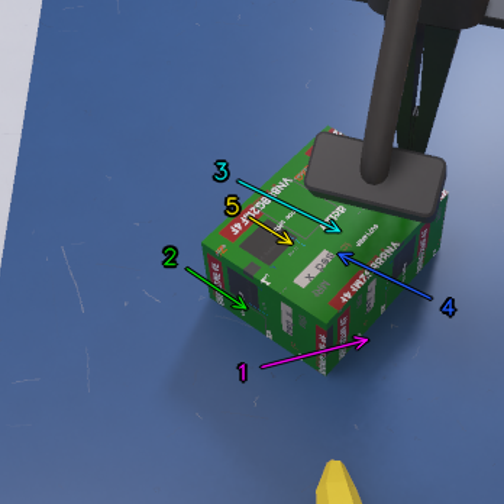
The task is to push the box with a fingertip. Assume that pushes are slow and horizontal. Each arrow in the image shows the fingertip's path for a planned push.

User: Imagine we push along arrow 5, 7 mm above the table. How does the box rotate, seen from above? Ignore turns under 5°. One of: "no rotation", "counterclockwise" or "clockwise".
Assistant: no rotation
